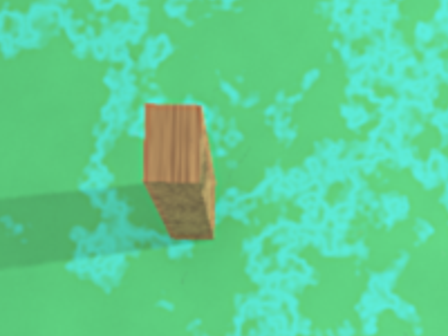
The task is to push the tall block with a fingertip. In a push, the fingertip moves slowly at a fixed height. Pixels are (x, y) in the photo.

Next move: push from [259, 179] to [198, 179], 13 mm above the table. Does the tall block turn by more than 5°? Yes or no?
Yes
